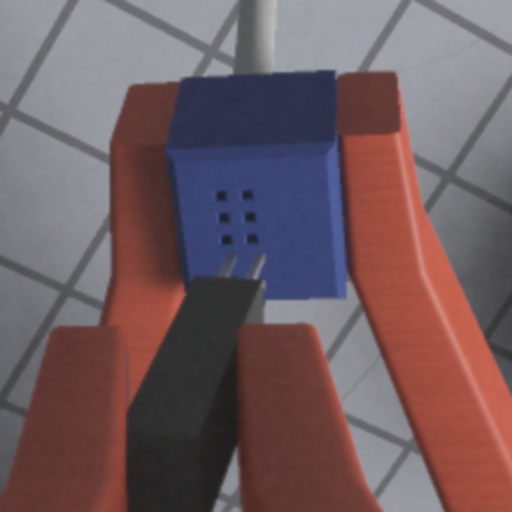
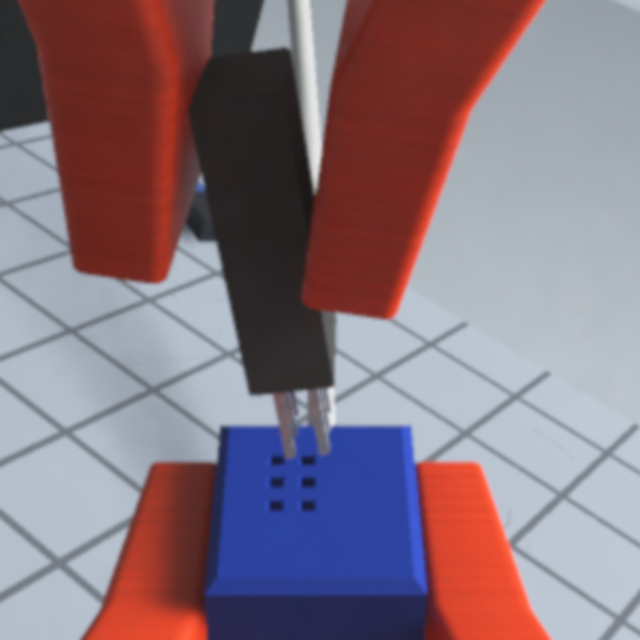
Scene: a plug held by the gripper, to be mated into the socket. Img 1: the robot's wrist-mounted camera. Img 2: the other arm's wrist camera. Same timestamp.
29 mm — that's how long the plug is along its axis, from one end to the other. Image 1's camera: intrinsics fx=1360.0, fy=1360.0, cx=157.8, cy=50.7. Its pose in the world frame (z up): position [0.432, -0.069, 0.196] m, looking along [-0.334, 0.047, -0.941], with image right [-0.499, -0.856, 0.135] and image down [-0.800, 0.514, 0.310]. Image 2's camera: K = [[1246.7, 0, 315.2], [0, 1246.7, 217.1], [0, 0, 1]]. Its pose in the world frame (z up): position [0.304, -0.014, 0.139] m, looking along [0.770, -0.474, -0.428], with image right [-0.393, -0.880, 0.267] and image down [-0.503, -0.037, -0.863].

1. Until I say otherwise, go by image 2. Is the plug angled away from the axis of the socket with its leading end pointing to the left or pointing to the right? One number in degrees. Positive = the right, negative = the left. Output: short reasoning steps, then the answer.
Leading end at [309, 432]
20 mm back along its center line: [264, 199]
If it were straight, that would be at [308, 210]
The difference has a component of 44.0 px to the left
At about 14.74 px/mm, that's 44.0 / 14.74 = 3.0 mm
Its tail end leans asin(3.0 / 20) = 9° that way, so its leading end points to the right
Answer: 9
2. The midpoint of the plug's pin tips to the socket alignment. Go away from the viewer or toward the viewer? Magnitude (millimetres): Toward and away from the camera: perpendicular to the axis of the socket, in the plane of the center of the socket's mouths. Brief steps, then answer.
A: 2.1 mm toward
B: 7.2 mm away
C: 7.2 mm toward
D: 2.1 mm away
Image 2: leading end at [309, 432], socket at [291, 481]
Image 1: leading end at [248, 279], socket at [235, 218]
Let g be the gap along the axis, d the offset away from image 2's camera, and s the offset to the right in image 2
s ≈ 1.4 mm
In image 2 it looks 3.7 mm out along the axis: 0.71 g + 0.71 d - 0.01 s = 3.7
In image 1 it looks 5.5 mm out along the axis: 0.56 g - 0.81 d - 0.18 s = 5.5
Solving: g = 7.3 mm, d = -2.1 mm
Answer: D
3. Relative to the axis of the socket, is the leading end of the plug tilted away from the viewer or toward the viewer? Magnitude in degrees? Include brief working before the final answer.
If it were straight, the plug would be seen about 47° from end-on
It's seen about 53° from end-on
Its tail end leans 53 - 47 = 6° away from the viewer, so its leading end points toward the viewer
Answer: 6° toward
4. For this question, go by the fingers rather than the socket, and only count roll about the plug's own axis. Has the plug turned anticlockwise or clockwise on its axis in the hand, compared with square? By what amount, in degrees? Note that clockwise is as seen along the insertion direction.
3° anticlockwise
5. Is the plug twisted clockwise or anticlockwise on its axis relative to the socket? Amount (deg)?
1° clockwise
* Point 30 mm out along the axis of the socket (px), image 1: [209, 430]
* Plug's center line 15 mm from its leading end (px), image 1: [208, 371]
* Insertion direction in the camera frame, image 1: [0.12, -0.45, 0.89]
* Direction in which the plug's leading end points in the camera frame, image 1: [0.28, -0.36, 0.89]
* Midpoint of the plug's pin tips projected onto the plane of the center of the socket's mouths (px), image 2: [309, 500]
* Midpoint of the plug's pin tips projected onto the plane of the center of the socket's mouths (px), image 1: [252, 235]
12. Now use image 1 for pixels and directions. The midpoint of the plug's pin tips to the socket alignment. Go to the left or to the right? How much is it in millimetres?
1.8 mm left
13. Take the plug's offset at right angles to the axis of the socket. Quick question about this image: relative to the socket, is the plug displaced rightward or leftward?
It's displaced rightward.
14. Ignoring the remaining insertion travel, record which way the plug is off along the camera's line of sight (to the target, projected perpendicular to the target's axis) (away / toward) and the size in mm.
Away, 1.8 mm
